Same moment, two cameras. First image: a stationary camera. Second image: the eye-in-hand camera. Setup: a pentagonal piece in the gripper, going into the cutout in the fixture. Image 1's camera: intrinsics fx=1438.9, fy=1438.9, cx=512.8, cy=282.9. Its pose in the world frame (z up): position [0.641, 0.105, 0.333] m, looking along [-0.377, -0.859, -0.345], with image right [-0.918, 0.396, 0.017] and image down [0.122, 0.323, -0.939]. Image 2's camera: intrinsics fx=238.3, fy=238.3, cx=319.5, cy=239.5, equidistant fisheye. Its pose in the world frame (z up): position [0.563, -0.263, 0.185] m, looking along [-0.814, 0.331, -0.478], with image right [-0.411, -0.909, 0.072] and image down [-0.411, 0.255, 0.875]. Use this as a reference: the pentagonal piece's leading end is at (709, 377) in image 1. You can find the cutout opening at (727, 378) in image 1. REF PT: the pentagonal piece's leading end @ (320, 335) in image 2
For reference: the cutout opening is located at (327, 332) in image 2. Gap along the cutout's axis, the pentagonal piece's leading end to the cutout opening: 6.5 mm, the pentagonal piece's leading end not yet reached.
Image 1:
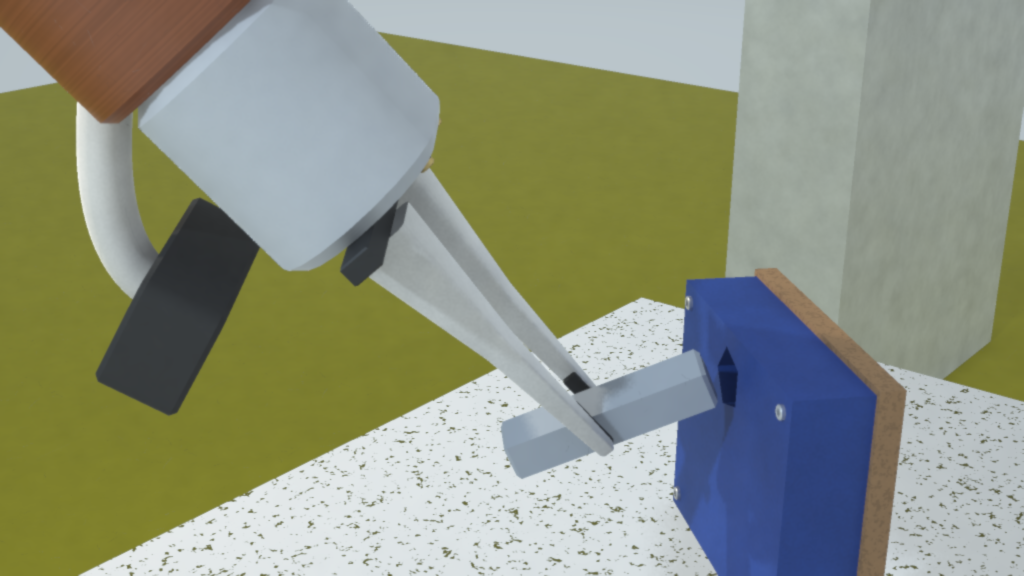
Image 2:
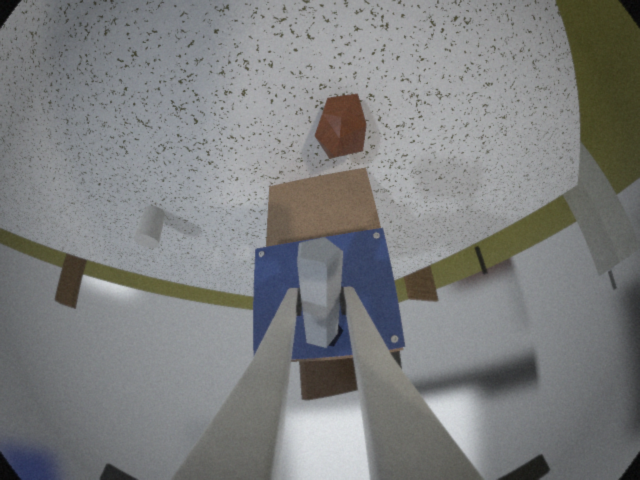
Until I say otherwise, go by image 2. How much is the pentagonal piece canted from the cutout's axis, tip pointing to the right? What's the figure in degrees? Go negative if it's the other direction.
-9.6

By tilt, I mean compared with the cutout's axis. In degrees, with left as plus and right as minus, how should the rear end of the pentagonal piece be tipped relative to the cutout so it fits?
+9.6°

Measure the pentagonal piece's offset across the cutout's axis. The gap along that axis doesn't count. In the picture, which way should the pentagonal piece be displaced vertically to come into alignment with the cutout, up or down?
Up

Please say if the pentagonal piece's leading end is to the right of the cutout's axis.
No

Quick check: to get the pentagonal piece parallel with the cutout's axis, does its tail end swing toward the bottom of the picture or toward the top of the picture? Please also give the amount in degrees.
Down, 25.2 degrees

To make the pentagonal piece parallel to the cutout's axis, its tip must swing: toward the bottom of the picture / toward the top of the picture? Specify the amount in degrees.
Up, 25.2 degrees
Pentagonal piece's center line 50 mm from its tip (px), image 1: (544, 439)
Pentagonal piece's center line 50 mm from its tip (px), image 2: (318, 270)
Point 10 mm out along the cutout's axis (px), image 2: (324, 330)
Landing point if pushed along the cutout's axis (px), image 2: (322, 336)
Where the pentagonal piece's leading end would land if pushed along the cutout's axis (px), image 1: (731, 376)

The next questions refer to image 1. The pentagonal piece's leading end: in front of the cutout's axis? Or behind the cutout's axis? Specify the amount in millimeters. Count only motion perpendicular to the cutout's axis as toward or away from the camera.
In front, 3 mm

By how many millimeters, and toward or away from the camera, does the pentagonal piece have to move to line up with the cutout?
3 mm away from the camera.
